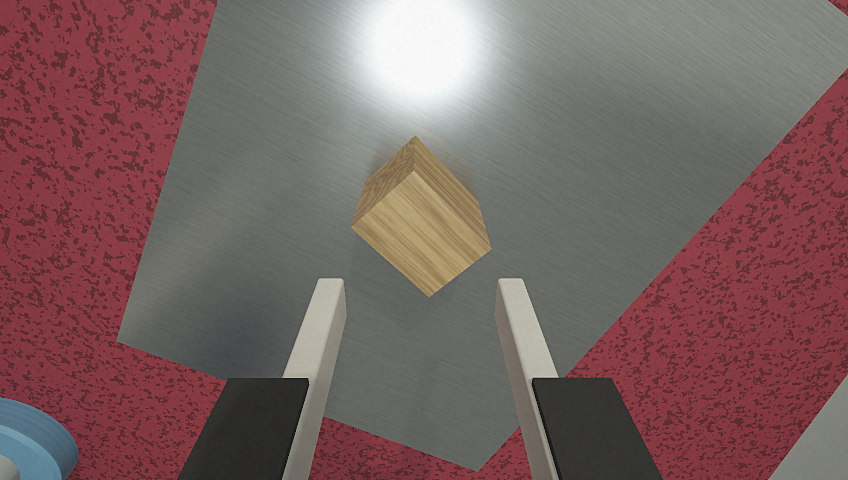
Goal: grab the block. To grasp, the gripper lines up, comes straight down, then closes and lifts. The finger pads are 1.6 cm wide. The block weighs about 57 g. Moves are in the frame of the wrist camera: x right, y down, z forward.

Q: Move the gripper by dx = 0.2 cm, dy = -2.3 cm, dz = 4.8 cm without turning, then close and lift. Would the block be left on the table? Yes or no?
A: Yes

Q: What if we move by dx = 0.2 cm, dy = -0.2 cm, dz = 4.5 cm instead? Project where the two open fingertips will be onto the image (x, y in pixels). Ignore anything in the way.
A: [368, 280] and [484, 280]

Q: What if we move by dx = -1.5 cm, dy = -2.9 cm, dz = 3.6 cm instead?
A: [323, 215] and [445, 215]

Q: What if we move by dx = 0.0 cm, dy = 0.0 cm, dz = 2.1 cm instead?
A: [355, 290] and [486, 290]

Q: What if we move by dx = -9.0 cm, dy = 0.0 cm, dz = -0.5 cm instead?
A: [66, 299] and [221, 299]
